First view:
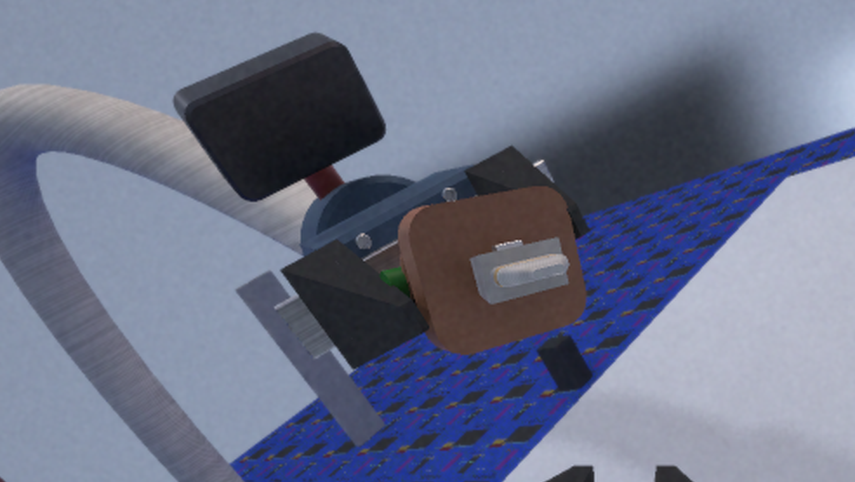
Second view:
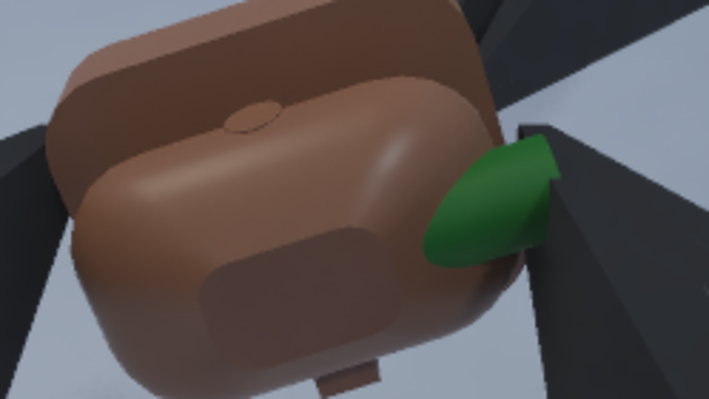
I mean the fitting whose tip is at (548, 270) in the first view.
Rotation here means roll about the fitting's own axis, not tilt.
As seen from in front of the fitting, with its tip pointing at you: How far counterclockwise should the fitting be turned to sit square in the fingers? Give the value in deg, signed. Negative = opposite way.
17
